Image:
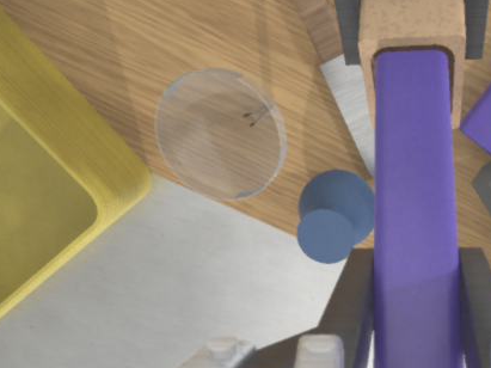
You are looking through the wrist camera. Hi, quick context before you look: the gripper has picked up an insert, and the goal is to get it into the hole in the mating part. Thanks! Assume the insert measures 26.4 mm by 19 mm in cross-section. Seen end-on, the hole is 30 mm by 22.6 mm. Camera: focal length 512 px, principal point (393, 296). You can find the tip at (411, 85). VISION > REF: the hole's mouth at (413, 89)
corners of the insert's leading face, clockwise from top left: (378, 52), (444, 49), (440, 113), (383, 115)
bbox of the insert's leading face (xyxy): [378, 49, 444, 115]
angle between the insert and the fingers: 43.4 degrees
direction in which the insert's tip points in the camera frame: [-0.01, -0.94, 0.34]
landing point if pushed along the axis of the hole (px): (411, 81)
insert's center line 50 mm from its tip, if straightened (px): (411, 244)

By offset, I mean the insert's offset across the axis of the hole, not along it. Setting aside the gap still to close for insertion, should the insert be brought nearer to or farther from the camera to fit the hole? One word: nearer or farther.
farther

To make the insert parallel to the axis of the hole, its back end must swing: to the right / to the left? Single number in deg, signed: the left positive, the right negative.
1.1

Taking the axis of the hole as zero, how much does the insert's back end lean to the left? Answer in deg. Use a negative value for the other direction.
-1.1

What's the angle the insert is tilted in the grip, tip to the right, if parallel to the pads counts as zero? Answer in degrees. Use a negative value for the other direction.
-1.3

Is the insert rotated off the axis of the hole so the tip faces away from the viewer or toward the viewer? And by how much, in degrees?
toward, 2.2 degrees

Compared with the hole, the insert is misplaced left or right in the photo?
Left

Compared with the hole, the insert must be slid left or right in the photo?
Right
